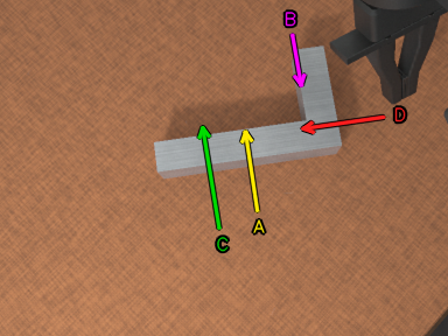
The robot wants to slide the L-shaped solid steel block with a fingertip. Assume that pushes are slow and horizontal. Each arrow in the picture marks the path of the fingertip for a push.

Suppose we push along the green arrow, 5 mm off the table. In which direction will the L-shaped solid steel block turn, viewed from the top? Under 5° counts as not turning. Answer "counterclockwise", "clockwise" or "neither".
clockwise
